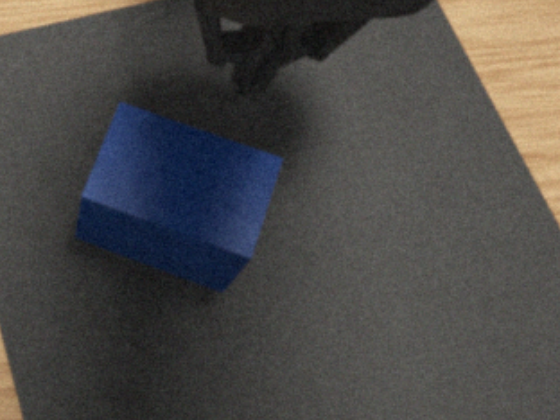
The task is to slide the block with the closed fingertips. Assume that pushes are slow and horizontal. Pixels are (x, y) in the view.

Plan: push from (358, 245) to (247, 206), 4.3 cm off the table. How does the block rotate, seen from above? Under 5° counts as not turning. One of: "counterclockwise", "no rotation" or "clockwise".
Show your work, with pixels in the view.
In the view, it goes mostly left.
The center of mass is at (173, 200). Projected to the push's height, it's at (180, 183).
The push's line passes through the center of mass.
Pushing left, through the center of mass, slides it with almost no turn.
Answer: no rotation
